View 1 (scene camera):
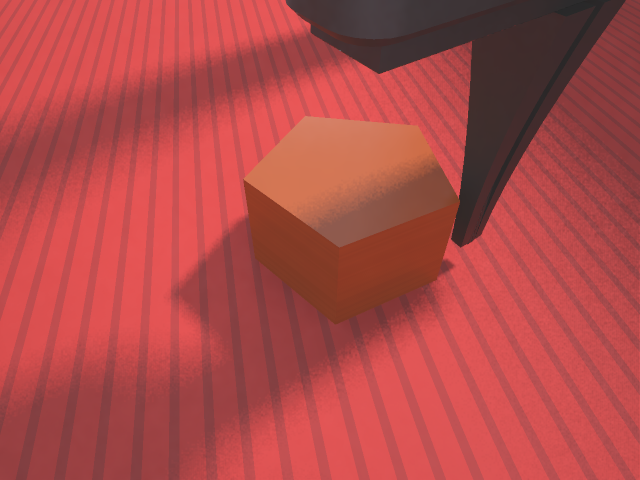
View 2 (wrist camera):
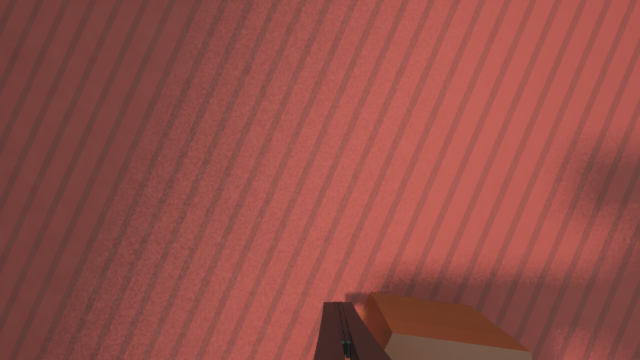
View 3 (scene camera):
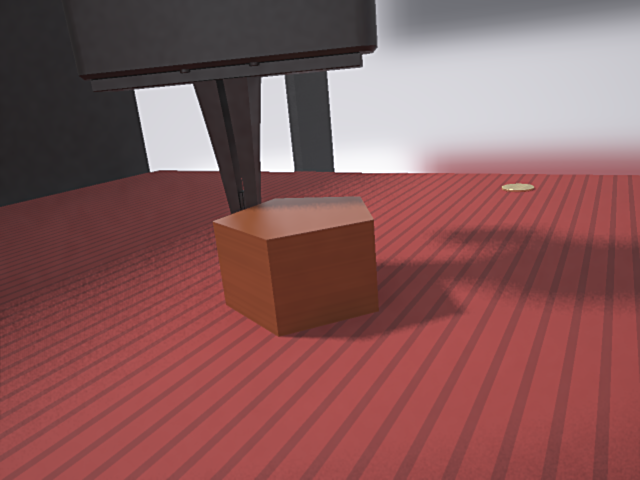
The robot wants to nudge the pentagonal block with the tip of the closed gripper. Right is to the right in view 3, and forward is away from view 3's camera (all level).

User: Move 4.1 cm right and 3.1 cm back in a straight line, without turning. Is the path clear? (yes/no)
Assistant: no
